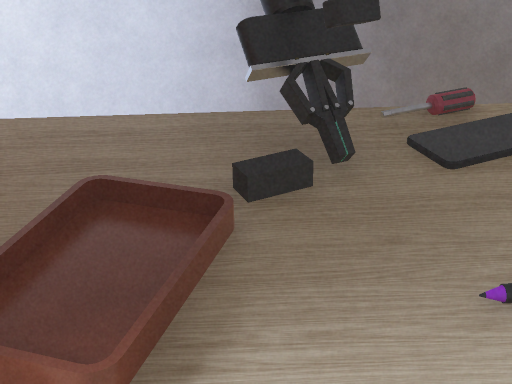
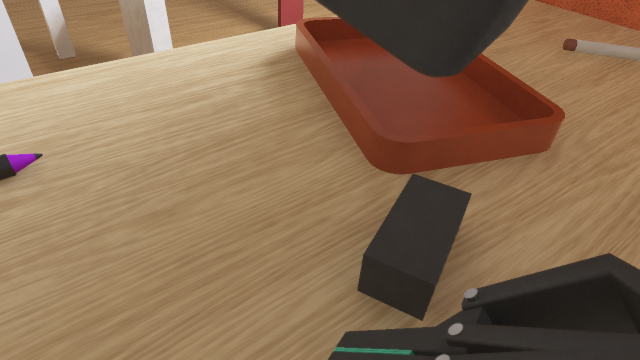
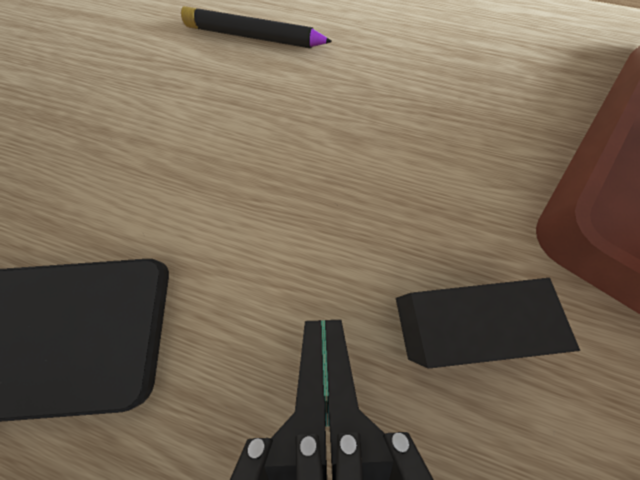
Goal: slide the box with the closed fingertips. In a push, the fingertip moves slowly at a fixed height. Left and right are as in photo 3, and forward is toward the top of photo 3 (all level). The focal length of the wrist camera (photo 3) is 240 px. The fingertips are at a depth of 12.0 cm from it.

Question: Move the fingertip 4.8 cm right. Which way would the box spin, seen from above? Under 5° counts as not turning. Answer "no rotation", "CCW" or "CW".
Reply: no rotation
